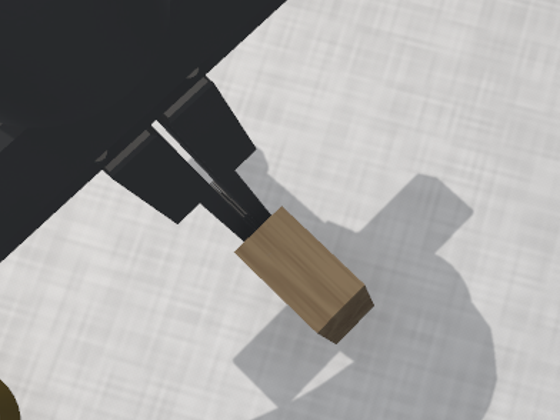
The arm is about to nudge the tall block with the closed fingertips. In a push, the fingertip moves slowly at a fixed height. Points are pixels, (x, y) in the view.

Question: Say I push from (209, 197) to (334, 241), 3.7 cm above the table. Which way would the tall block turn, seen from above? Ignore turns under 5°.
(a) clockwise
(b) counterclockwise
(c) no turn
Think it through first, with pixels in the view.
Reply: In the view, it goes mostly right.
The center of mass is at (311, 281).
The push's line passes above the center of mass.
Pushing right, above the center of mass, turns it clockwise.
Answer: a
